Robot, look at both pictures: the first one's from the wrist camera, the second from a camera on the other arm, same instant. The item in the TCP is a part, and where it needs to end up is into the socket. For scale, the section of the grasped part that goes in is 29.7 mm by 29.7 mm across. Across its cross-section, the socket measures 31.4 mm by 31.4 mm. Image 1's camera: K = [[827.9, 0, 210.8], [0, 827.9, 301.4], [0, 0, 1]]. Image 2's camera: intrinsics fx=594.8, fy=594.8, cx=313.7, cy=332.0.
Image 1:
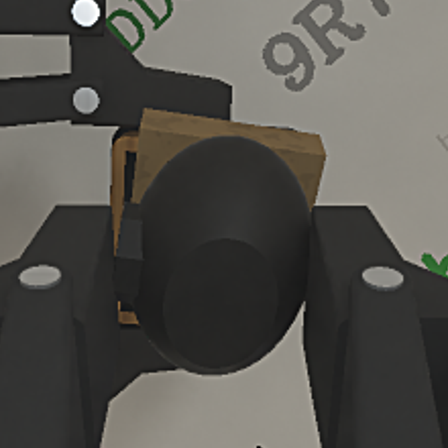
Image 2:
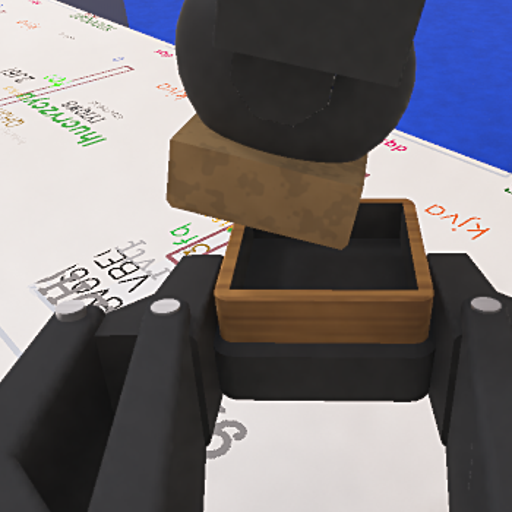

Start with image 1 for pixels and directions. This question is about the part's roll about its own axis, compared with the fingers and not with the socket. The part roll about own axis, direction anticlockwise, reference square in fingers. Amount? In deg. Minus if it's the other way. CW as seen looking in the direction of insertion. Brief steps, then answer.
Across its leading end, its midline runs from [139, 187] to [296, 209]
Square in the fingers, that would run from [139, 198] to [298, 199]
So it's rolled about 9° clockwise
Final answer: -9

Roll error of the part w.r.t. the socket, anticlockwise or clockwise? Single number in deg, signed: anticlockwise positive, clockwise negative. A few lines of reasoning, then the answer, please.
Across its leading end, its midline runs from [139, 187] to [296, 209]
Matched to the socket, that would run from [139, 194] to [297, 203]
So it's rolled about 5° clockwise
Final answer: -5

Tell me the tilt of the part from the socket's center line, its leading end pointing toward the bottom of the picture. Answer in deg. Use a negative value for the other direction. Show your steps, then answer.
Leading end at [218, 198]
30 mm back along its center line: [219, 282]
If it were straight, that would be at [215, 237]
The difference has a component of 45.7 px toward the bottom of the picture
At about 6.69 px/mm, that's 45.7 / 6.69 = 6.8 mm
Its back end leans asin(6.8 / 30) = 13° that way, so its leading end points toward the top of the picture
Final answer: -13

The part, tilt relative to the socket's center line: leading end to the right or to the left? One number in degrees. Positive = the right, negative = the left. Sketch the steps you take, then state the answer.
Leading end at [218, 198]
30 mm back along its center line: [219, 282]
If it were straight, that would be at [215, 237]
The difference has a component of 4.1 px to the right
At about 6.91 px/mm, that's 4.1 / 6.91 = 0.6 mm
Its back end leans asin(0.6 / 30) = 1° that way, so its leading end points to the left
Final answer: -1

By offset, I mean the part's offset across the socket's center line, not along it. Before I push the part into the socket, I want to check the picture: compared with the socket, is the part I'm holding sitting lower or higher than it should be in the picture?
higher
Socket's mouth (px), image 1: [204, 239]
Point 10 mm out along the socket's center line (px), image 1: [202, 252]
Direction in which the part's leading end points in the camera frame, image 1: [0.00, -0.51, 0.86]
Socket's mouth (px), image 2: [325, 241]
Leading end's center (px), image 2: [272, 194]
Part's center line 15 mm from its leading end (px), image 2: [287, 111]
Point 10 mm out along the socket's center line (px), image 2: [324, 191]
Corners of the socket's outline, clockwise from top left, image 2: [250, 202], [402, 202], [418, 290], [229, 289]
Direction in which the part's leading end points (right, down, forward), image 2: [-0.21, 0.78, 0.59]
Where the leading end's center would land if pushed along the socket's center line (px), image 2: [274, 235]
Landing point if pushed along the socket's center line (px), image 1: [219, 190]
